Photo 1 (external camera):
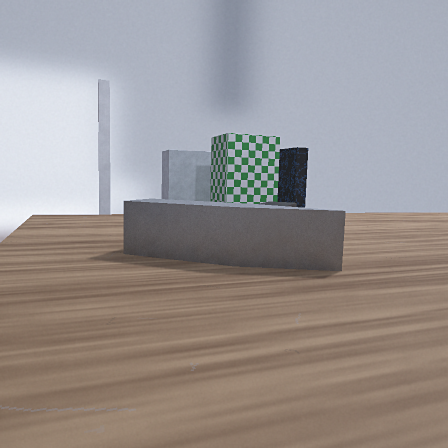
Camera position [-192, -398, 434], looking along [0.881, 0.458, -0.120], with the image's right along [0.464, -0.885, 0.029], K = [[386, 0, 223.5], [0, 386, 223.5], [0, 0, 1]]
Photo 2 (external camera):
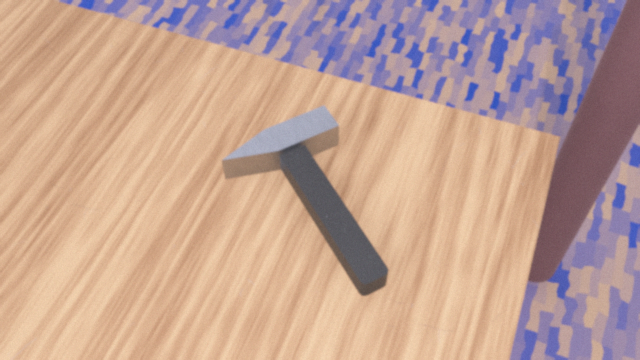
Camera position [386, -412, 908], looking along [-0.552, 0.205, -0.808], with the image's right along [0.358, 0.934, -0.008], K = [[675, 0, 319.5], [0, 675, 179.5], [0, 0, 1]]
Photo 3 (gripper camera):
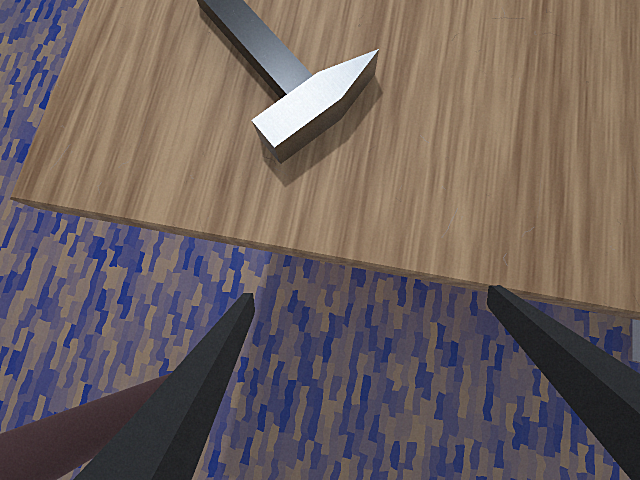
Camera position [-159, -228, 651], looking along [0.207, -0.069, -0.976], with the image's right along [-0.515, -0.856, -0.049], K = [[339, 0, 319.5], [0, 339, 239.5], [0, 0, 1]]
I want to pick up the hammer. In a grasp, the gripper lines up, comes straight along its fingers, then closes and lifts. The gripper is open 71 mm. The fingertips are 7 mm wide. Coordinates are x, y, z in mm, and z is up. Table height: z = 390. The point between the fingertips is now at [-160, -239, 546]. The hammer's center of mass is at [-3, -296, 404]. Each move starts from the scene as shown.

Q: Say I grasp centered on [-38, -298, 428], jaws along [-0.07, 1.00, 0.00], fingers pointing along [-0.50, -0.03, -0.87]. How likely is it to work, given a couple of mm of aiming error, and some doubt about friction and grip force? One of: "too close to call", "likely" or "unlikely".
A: unlikely

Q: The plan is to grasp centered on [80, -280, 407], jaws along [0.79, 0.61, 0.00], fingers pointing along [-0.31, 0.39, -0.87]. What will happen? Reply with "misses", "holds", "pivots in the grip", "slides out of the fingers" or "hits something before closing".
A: hits something before closing

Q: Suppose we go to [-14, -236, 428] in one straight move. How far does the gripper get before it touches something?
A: All the way
